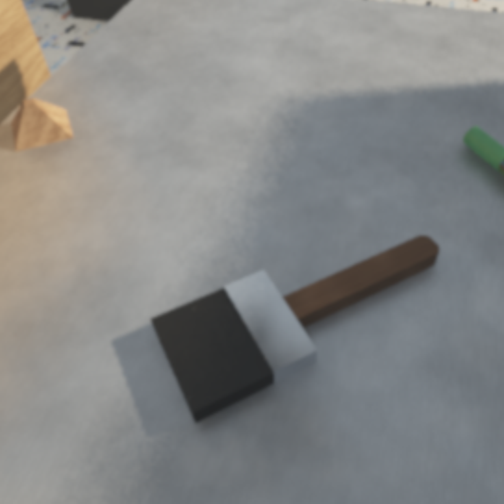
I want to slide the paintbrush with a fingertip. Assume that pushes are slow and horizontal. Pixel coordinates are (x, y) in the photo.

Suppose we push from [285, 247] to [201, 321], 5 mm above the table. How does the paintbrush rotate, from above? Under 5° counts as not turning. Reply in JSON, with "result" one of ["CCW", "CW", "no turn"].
{"result": "CCW"}
